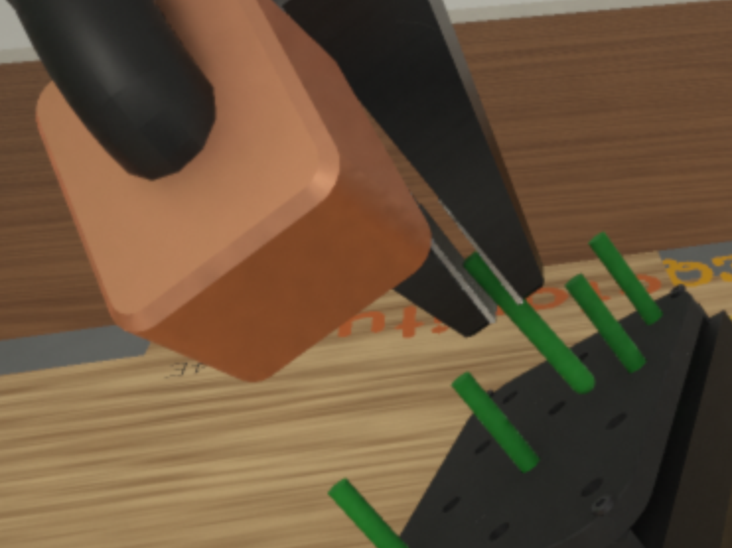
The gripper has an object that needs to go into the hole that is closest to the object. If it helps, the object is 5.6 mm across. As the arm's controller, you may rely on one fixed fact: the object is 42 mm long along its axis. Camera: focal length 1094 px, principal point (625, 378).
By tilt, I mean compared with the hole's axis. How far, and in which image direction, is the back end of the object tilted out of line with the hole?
4° to the left
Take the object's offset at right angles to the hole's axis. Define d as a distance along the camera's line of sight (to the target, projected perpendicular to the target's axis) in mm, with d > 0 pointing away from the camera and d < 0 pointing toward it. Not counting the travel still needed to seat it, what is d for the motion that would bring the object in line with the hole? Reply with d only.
5
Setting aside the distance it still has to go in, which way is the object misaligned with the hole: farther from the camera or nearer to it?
Nearer
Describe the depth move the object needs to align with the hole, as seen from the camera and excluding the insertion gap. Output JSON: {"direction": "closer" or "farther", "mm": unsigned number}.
{"direction": "farther", "mm": 5}
